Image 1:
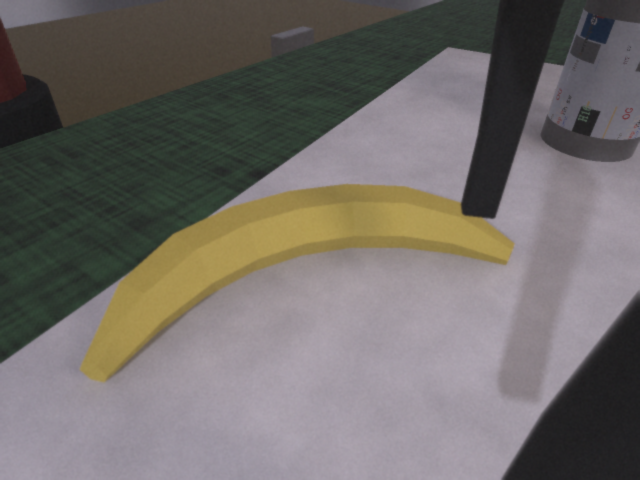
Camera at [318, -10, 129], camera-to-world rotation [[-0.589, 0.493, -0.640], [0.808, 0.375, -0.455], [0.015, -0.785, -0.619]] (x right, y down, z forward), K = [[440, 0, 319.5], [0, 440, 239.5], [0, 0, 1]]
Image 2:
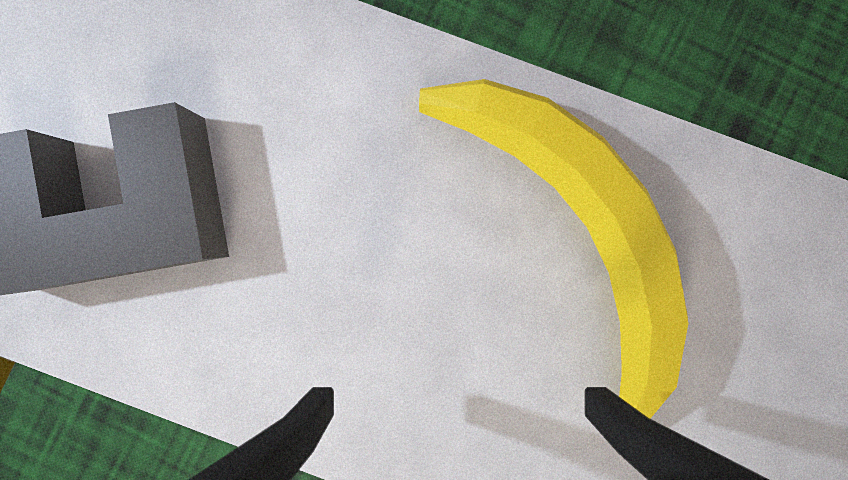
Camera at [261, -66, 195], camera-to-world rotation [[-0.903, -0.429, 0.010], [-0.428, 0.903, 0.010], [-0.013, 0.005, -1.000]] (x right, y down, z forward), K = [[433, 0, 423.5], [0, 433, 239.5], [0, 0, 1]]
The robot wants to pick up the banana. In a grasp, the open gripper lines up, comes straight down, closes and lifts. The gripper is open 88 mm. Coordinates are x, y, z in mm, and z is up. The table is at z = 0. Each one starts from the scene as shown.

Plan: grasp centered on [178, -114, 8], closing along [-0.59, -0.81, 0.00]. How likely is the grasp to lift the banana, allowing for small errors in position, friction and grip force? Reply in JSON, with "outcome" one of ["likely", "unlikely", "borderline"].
{"outcome": "likely"}

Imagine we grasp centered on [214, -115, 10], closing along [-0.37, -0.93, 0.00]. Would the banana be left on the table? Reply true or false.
false

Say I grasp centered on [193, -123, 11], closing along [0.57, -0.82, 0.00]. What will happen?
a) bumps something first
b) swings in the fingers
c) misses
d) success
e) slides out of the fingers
a

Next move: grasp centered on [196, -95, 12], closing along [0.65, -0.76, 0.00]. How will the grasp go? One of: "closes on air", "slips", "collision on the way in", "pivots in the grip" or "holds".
collision on the way in

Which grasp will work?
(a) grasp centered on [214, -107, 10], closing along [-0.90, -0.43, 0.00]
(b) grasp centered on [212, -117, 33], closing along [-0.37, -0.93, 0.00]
(a)
